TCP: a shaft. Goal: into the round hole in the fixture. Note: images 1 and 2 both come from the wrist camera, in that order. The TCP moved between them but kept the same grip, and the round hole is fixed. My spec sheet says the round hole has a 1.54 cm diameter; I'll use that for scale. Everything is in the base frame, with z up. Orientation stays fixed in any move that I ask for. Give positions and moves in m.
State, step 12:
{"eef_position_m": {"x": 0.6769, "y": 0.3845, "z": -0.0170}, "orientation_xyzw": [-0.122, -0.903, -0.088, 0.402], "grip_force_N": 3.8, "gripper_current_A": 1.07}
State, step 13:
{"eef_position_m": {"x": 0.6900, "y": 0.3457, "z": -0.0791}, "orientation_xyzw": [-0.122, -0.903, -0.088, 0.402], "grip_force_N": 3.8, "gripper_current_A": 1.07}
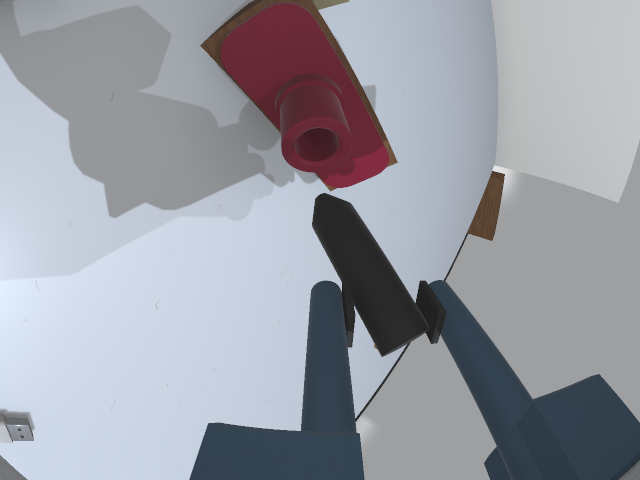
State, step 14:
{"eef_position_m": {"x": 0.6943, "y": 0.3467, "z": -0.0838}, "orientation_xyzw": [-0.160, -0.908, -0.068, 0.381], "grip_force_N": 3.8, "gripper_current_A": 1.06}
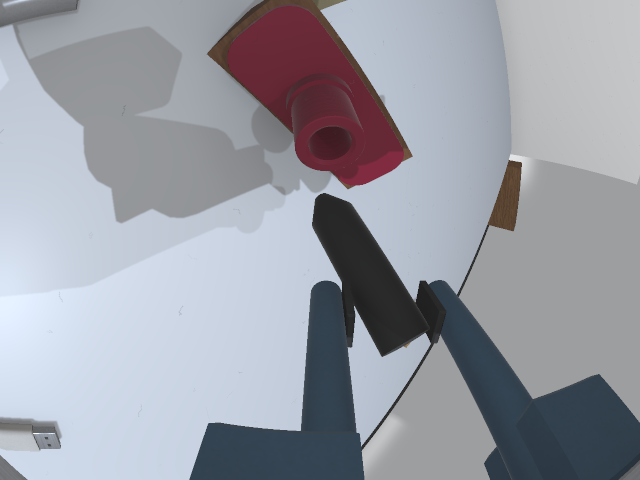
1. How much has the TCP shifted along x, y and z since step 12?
{"x": 0.0174, "y": -0.0378, "z": -0.0668}
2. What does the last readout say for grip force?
3.8 N
